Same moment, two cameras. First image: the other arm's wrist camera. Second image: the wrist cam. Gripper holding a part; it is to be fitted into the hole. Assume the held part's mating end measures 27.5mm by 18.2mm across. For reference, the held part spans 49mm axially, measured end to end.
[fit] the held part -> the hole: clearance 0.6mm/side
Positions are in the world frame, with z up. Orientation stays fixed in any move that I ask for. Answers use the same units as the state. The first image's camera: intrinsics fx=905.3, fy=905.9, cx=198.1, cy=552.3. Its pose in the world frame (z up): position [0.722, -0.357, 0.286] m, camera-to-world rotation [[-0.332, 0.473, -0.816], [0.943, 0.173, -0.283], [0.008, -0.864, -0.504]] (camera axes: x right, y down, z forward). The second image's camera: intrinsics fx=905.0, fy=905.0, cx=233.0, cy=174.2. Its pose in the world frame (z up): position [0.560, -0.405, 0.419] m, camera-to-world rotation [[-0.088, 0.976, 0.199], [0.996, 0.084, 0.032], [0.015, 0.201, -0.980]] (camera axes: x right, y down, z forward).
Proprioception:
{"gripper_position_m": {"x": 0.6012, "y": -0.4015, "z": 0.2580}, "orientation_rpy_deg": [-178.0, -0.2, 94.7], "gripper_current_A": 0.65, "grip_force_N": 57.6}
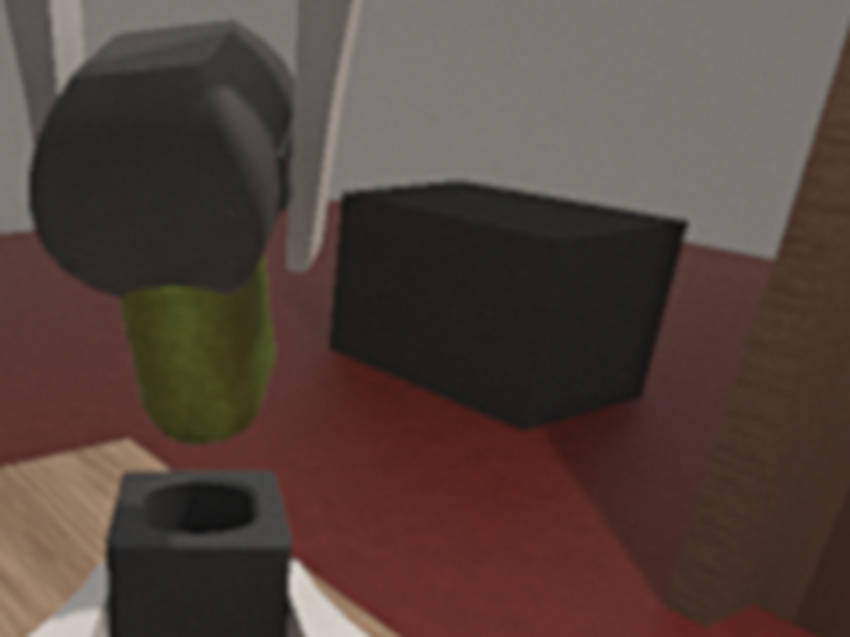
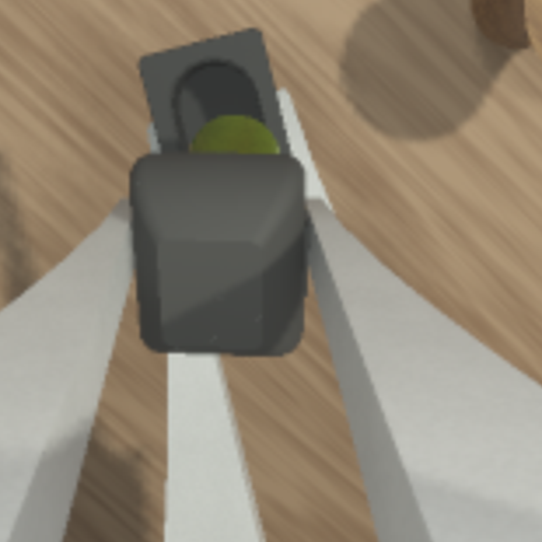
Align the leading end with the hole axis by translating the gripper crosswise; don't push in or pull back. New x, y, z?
{"x": 0.5925, "y": -0.4069, "z": 0.2566}
